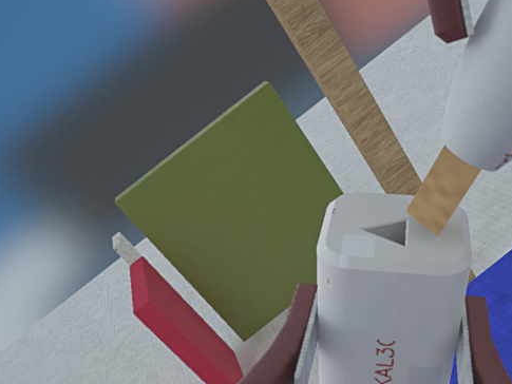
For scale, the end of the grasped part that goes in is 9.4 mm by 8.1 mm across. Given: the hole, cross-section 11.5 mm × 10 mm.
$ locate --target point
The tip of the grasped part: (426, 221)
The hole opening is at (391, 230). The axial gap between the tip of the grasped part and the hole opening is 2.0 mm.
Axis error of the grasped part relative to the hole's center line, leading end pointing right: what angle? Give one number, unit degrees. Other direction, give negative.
-23
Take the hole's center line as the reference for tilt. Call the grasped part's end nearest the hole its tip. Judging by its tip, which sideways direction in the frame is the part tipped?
Left
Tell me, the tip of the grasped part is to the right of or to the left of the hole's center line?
right
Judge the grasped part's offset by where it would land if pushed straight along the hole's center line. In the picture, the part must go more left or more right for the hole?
More left
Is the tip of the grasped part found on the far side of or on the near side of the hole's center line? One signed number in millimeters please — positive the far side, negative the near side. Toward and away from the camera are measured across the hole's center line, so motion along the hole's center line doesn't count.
+1.9
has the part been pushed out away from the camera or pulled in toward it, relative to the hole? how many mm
pushed out away from the camera, 1.9 mm
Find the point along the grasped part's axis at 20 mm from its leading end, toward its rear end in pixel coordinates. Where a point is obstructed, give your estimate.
(474, 144)
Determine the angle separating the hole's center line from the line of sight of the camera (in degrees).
60°
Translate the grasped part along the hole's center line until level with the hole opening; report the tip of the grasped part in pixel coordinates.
(425, 229)
